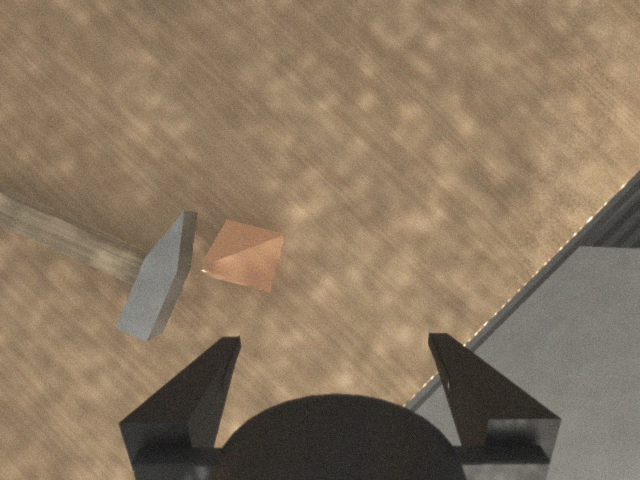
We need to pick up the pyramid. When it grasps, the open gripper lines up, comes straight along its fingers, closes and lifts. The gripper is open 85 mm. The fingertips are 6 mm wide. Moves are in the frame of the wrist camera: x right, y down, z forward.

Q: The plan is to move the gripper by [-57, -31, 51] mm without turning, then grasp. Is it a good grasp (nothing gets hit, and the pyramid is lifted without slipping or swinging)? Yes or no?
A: Yes
